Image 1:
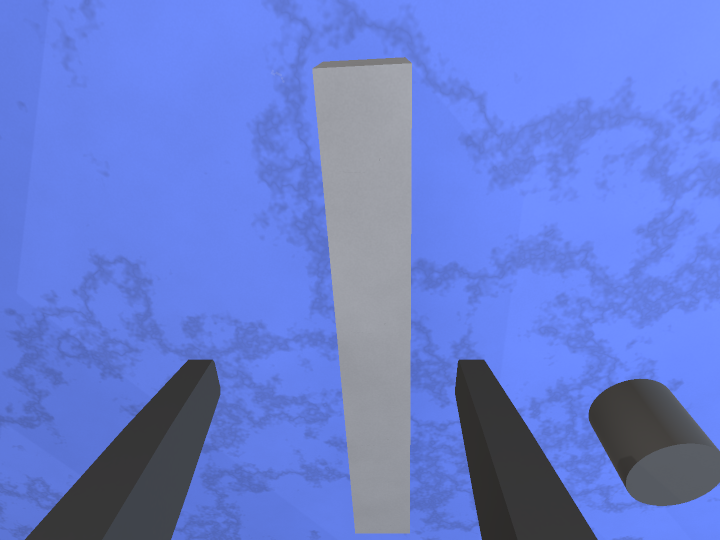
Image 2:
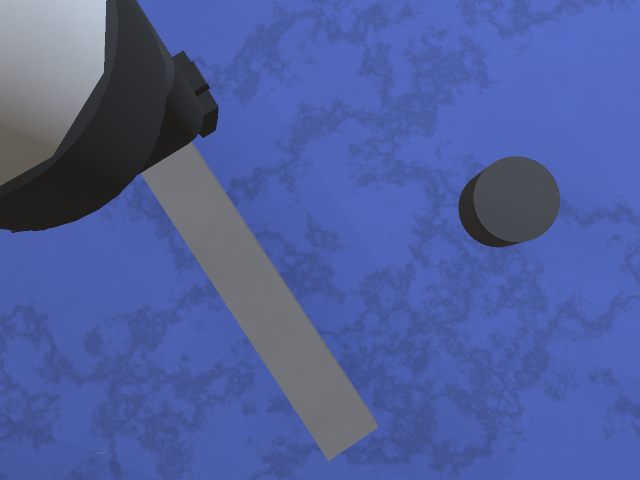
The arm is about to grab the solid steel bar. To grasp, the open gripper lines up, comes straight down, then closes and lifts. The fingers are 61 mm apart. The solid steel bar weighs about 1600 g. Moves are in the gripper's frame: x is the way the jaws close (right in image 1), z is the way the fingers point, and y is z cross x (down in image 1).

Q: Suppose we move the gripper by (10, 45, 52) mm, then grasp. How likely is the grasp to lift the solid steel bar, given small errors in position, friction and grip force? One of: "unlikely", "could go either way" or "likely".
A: could go either way
